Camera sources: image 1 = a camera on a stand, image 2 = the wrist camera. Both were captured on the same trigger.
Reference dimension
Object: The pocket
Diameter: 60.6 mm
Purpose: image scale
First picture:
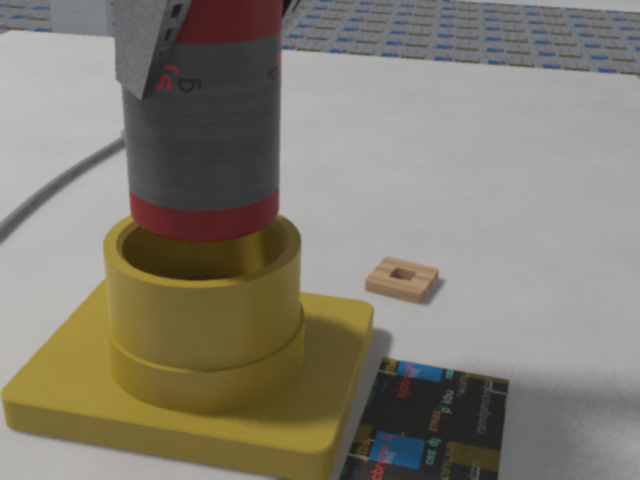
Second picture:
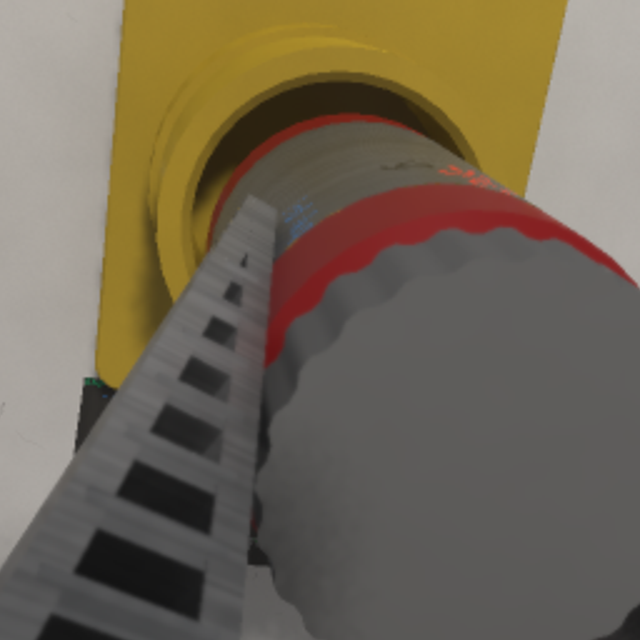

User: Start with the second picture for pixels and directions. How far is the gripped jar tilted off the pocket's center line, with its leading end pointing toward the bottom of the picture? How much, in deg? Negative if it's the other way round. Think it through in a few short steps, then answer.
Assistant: Leading end at [347, 254]
50 mm back along its center line: [402, 340]
If it were straight, that would be at [401, 339]
The difference has a component of 0.8 px toward the bottom of the picture
At about 6.24 px/mm, that's 0.8 / 6.24 = 0.1 mm
Its rear end leans asin(0.1 / 50) = 0° that way
=> 0
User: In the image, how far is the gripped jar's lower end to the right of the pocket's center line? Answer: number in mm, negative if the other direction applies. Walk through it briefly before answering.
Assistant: Leading end at [347, 254], pocket at [341, 233]
Gap along the axis ≈ 11.6 mm
Pushed straight in, it lands at [337, 239]
Its miss has a component of 3.4 px to the left
Scale that way ≈ 4.8 px/mm
Offset = 3.4 / 4.8 = 0.7 mm
=> -0.7
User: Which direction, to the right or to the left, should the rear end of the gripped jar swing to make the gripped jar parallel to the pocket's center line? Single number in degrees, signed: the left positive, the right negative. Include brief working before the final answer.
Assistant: Leading end at [347, 254]
50 mm back along its center line: [402, 340]
If it were straight, that would be at [401, 339]
The difference has a component of 0.7 px to the right
At about 6.51 px/mm, that's 0.7 / 6.51 = 0.1 mm
Its rear end leans asin(0.1 / 50) = 0° that way
=> 0
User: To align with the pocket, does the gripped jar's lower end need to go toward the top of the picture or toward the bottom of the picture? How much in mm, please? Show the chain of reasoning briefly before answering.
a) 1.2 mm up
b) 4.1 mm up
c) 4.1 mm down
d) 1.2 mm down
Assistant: Leading end at [347, 254], pocket at [341, 233]
Gap along the axis ≈ 11.6 mm
Pushed straight in, it lands at [337, 239]
Its miss has a component of 5.9 px toward the bottom of the picture
Scale that way ≈ 4.74 px/mm
Offset = 5.9 / 4.74 = 1.2 mm
=> a
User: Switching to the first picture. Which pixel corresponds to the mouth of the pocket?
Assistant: [203, 238]
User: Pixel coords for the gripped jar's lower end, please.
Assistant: [205, 211]
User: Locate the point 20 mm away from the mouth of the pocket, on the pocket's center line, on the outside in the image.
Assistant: [201, 190]
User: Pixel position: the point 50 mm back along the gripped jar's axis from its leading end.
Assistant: [202, 79]
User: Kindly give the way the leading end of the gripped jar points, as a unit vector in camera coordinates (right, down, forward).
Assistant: [-0.04, 0.90, 0.44]
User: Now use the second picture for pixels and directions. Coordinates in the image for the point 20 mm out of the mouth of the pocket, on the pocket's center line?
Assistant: [357, 259]
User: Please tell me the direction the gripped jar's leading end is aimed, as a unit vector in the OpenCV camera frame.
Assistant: [-0.23, -0.37, 0.90]
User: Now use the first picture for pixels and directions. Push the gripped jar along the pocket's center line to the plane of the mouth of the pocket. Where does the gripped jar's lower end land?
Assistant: [206, 239]
